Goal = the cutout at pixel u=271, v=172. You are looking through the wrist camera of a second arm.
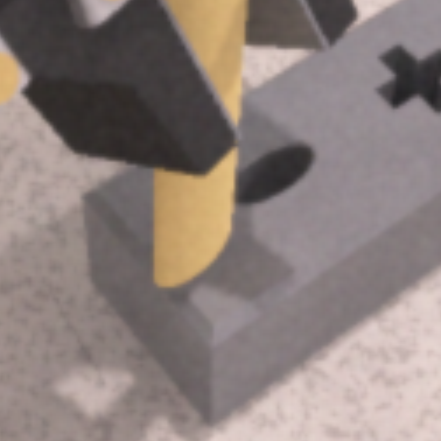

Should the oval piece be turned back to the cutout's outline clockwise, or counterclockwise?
clockwise
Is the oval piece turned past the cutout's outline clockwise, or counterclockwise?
counterclockwise
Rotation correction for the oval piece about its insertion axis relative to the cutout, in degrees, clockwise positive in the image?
+14
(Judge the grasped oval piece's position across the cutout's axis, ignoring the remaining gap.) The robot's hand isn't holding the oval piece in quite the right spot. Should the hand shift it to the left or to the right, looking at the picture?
It should shift it to the right.
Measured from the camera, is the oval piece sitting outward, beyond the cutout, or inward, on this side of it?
Inward
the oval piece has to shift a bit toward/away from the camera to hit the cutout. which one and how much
away, 14 mm
